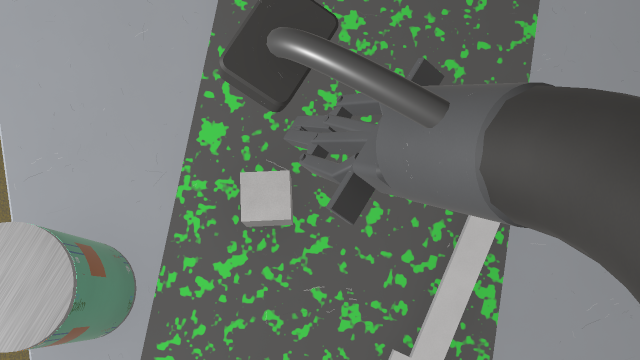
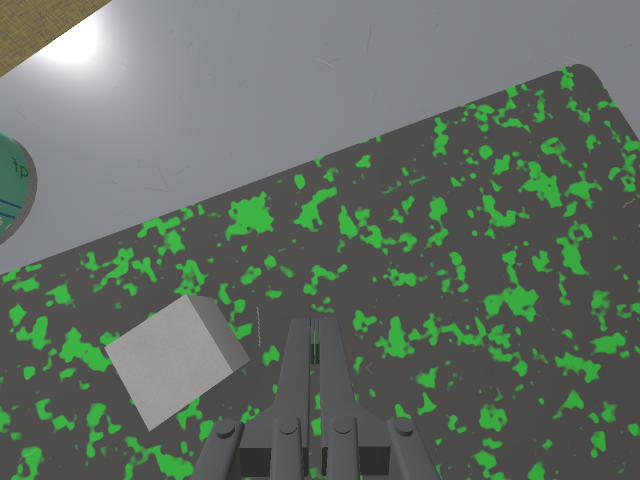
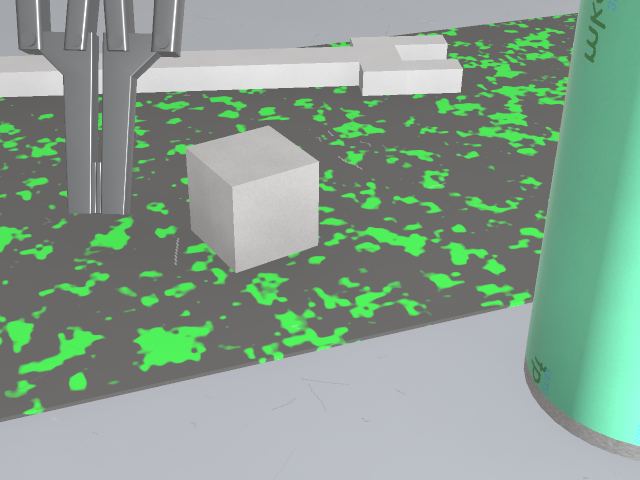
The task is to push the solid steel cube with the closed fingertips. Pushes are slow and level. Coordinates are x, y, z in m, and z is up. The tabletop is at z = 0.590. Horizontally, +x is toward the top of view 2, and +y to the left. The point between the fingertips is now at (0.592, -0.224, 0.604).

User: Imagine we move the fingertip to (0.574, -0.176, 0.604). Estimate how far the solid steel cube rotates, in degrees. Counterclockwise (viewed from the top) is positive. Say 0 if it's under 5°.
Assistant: -54

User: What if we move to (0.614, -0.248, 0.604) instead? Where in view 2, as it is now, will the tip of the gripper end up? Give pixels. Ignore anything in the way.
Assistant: (370, 273)
